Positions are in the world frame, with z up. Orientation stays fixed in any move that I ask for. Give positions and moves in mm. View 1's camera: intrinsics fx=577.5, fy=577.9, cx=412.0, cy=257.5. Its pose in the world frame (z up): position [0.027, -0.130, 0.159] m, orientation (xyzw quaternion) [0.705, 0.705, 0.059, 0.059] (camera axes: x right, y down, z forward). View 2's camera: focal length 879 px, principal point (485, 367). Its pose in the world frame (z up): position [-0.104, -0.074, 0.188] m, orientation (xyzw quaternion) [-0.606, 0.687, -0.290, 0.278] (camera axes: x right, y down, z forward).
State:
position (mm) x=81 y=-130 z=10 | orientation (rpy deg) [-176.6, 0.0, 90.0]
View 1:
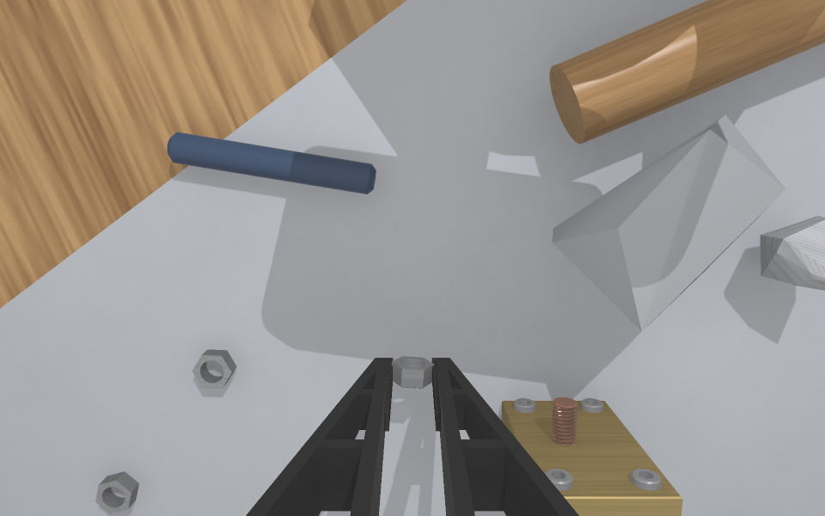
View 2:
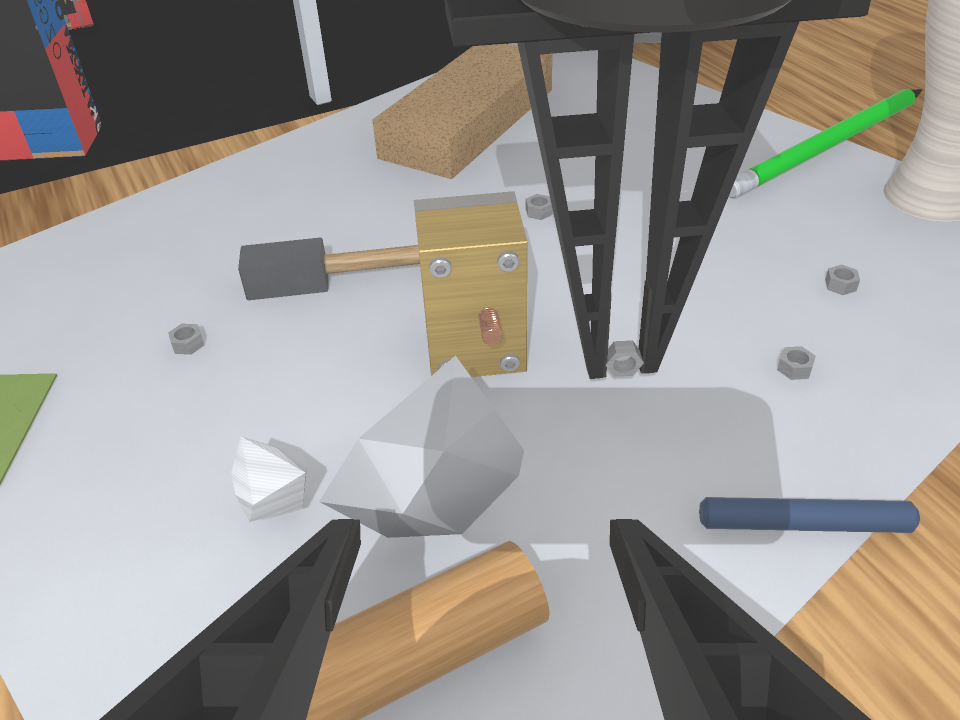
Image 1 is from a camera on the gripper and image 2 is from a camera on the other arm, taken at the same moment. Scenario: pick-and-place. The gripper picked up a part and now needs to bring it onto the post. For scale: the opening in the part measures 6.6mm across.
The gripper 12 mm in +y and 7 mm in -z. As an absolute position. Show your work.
Now at x=81 y=-130 z=10
Move by x=0 y=12 z=-7
x: 81 + 0 = 81
y: -130 + 12 = -118
z: 10 - 7 = 3
Answer: x=81 y=-118 z=3
